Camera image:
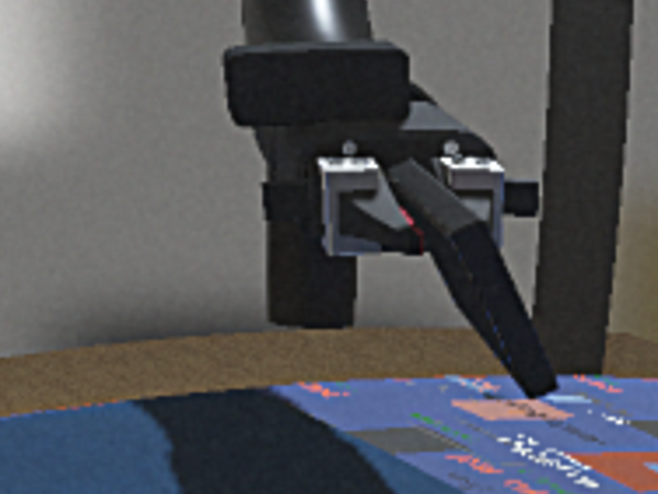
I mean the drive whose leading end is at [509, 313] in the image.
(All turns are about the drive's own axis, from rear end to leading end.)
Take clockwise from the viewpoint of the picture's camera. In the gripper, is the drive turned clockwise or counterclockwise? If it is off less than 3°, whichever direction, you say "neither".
Counterclockwise
